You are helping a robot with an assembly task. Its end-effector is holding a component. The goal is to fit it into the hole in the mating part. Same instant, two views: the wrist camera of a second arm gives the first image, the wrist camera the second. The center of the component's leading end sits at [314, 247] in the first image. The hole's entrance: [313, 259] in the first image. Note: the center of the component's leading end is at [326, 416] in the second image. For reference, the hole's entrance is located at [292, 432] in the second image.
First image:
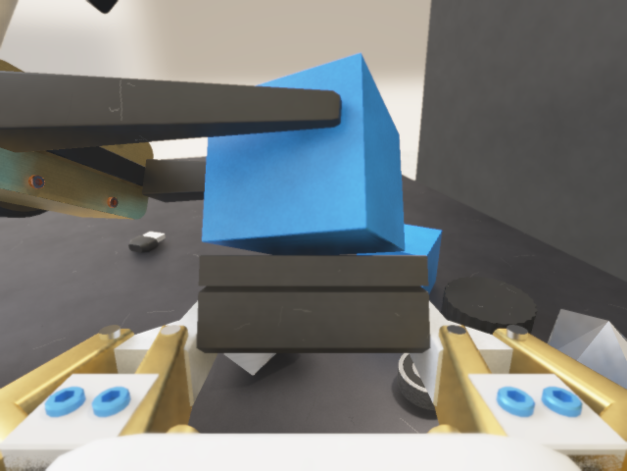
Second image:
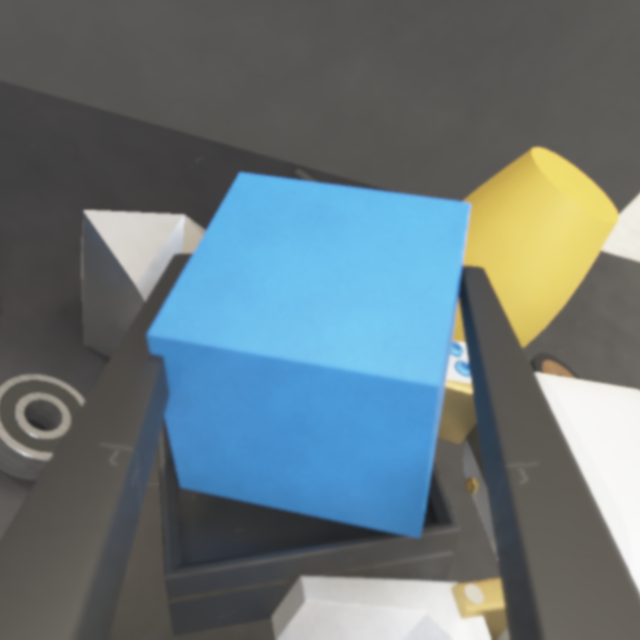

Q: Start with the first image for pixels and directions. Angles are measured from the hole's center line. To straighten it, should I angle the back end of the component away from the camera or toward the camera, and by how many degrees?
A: Toward the camera, 3 degrees
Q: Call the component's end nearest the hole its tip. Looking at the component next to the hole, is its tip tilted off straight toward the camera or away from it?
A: Its tip is tilted off toward the camera.
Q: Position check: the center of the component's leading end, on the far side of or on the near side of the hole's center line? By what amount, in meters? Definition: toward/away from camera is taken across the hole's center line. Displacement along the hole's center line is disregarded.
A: 0.0077 m to the near side
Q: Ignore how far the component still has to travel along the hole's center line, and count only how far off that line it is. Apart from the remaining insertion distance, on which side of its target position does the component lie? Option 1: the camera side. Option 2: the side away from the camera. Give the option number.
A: 1
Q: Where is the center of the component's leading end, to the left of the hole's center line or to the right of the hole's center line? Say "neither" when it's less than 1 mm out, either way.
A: neither
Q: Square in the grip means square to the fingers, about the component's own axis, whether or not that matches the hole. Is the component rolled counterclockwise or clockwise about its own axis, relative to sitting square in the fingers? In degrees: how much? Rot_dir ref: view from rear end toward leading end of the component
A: 12° clockwise
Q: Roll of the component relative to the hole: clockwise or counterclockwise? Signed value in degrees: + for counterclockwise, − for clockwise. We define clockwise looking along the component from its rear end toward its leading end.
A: -25
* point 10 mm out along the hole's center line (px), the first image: [313, 231]
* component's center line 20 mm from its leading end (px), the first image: [314, 189]
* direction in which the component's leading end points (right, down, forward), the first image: [0.00, 0.99, -0.17]
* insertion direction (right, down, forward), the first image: [0.00, 0.99, -0.11]
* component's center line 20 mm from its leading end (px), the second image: [325, 356]
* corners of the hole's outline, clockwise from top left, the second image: [167, 360], [376, 335], [440, 517], [180, 558]
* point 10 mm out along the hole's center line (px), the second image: [293, 403]
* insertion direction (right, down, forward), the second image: [-0.05, 0.77, 0.64]
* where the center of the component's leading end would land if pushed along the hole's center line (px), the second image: [325, 426]
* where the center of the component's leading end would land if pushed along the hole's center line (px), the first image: [314, 258]
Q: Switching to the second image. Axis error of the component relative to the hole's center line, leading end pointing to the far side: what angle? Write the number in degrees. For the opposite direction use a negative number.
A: 1
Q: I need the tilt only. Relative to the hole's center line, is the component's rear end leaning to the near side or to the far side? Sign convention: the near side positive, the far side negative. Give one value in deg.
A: 1
